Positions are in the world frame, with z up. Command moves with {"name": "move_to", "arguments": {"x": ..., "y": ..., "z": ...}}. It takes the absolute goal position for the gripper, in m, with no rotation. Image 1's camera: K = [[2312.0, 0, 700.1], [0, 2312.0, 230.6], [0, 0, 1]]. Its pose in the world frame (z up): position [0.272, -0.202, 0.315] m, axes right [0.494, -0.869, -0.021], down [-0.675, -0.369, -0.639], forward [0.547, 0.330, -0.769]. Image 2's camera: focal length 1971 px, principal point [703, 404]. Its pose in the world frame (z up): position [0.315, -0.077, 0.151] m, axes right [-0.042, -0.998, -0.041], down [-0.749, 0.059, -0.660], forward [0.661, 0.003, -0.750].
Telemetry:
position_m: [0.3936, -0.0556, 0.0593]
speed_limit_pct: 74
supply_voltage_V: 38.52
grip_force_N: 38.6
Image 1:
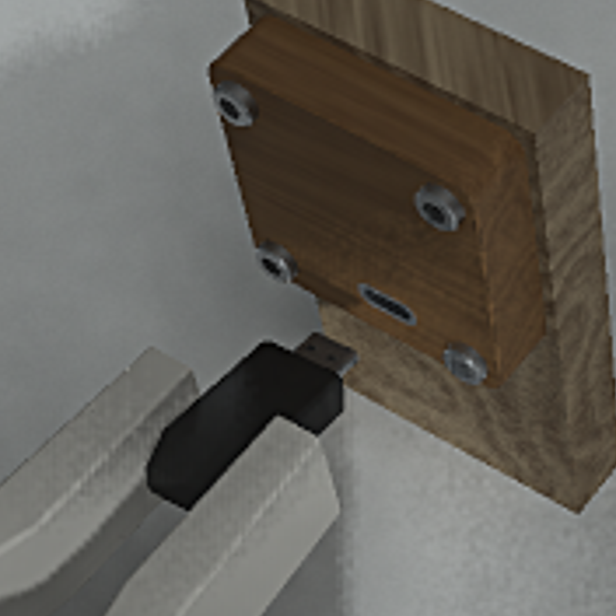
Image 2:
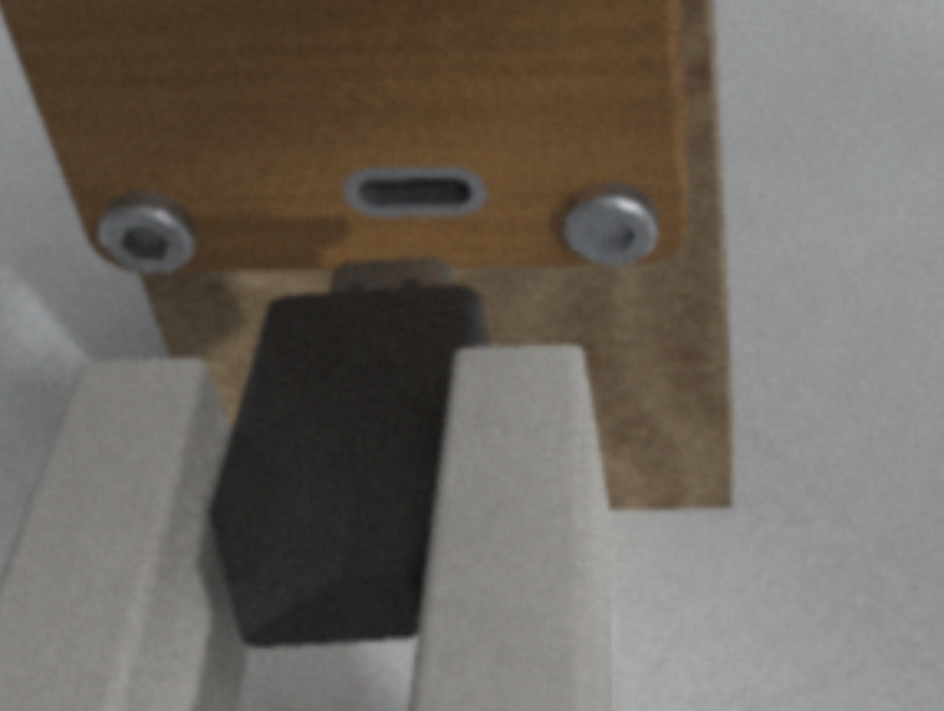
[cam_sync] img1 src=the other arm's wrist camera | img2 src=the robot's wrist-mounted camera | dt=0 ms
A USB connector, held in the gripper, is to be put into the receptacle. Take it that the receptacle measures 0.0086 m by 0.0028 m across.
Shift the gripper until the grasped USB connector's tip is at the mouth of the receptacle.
{"name": "move_to", "arguments": {"x": 0.4048, "y": -0.0561, "z": 0.0565}}

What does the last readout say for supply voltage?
38.52 V

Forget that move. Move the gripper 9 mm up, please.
{"name": "move_to", "arguments": {"x": 0.3936, "y": -0.0556, "z": 0.0683}}
